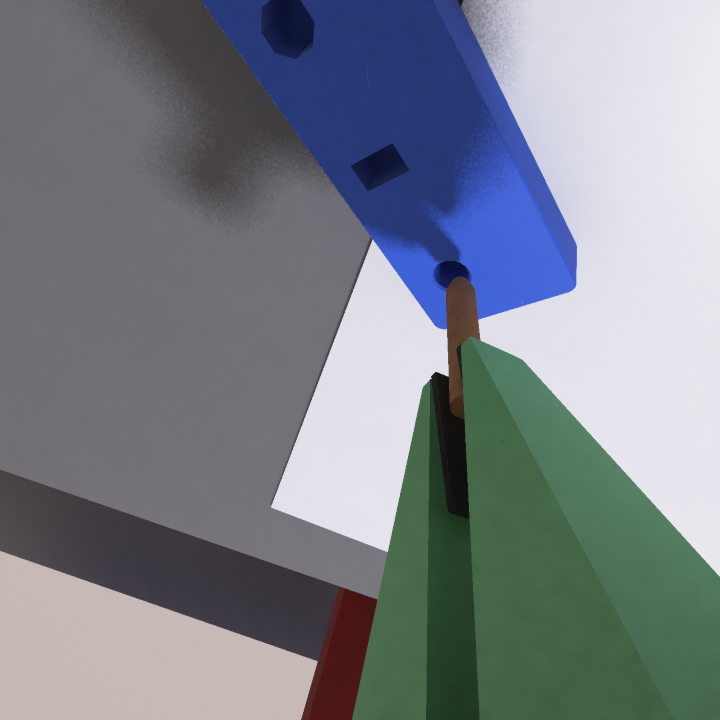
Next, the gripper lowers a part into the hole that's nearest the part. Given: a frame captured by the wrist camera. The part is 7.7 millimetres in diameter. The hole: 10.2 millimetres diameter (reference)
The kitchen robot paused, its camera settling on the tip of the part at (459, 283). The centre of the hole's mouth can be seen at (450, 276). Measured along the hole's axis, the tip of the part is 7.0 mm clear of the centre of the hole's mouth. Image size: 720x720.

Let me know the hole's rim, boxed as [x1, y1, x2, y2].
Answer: [433, 261, 468, 290]

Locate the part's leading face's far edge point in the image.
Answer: (458, 290)

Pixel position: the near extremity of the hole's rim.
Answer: (454, 262)

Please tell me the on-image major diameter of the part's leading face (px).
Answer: 17 px

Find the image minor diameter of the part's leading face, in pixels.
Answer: 14 px

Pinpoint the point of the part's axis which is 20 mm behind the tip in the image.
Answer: (463, 330)

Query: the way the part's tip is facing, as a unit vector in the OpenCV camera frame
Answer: [0.09, -0.66, 0.74]

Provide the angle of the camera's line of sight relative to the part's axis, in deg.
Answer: 34°

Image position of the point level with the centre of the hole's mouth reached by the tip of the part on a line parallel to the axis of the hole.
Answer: (463, 267)

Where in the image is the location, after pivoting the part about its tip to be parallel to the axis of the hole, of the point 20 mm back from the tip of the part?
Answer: (448, 334)

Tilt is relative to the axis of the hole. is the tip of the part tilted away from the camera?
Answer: yes

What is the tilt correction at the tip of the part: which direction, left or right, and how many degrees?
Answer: Right, 9°

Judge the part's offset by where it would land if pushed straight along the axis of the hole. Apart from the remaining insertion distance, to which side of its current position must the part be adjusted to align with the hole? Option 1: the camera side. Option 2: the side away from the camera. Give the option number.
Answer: 2

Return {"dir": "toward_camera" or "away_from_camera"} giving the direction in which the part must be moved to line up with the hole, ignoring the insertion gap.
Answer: {"dir": "away_from_camera"}

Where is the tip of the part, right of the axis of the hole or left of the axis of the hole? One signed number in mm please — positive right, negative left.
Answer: 3

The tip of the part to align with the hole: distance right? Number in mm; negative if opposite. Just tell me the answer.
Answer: -3
